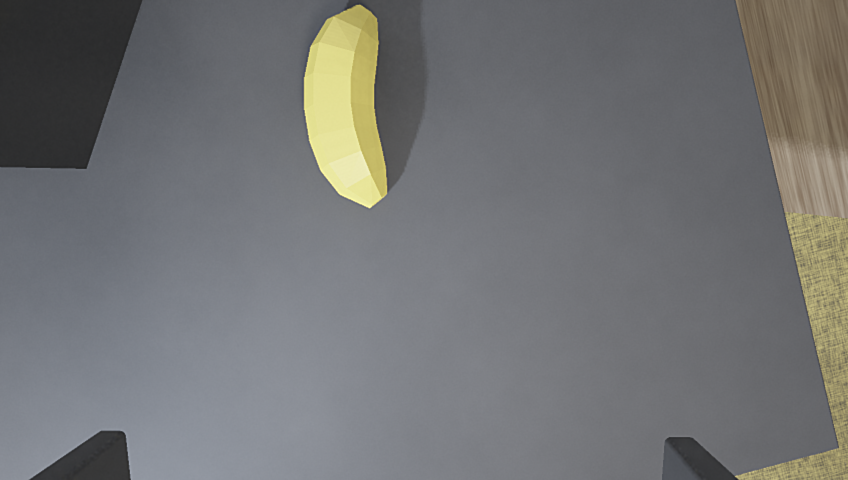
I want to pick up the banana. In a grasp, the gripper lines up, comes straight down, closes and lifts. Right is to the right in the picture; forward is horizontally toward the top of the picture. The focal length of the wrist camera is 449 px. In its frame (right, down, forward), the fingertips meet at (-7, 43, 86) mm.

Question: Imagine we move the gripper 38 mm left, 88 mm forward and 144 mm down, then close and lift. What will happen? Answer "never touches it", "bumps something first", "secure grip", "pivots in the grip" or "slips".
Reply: secure grip

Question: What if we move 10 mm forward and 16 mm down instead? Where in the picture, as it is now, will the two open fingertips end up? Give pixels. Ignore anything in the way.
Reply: (173, 377) and (629, 380)
